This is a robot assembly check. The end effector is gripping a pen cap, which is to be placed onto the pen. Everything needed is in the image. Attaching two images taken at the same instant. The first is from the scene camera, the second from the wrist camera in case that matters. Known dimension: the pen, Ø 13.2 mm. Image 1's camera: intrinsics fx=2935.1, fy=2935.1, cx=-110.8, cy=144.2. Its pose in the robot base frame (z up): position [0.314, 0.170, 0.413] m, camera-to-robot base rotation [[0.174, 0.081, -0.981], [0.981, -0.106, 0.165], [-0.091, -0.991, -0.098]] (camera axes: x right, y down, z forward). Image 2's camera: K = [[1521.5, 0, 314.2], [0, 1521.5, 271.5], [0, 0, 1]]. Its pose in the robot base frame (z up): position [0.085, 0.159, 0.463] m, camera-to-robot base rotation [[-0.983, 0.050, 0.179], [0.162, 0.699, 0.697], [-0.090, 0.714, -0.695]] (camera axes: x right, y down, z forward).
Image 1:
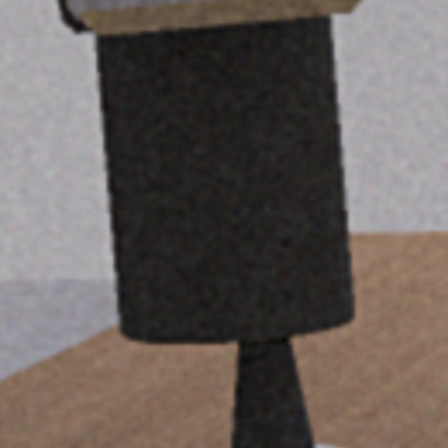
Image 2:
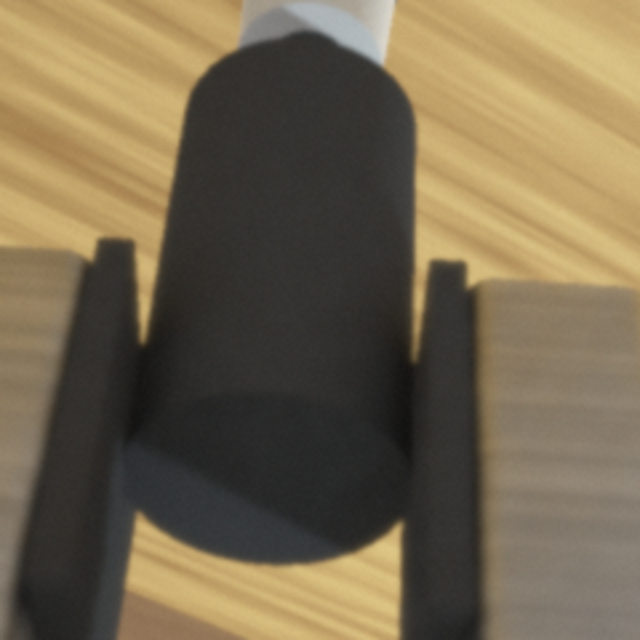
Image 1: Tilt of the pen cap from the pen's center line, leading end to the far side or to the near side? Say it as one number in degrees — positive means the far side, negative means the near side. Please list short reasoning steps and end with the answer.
If it were straight, the pen cap would be seen about 80° from end-on
It's seen about 82° from end-on
Its back end leans 82 - 80 = 2° to the far side, so its leading end points to the near side
Final answer: -2
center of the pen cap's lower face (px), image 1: [237, 327]
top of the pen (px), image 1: [264, 340]
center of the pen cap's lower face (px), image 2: [300, 128]
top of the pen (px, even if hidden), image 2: [298, 137]
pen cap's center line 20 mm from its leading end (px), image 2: [281, 326]
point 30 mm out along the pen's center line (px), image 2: [251, 449]
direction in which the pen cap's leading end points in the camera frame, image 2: [0.05, -0.72, 0.70]
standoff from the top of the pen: 1.1 mm
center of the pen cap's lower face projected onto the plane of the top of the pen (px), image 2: [301, 118]
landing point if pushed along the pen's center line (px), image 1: [238, 342]
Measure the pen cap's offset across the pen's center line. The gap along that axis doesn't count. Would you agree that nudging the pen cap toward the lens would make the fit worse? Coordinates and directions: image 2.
Yes
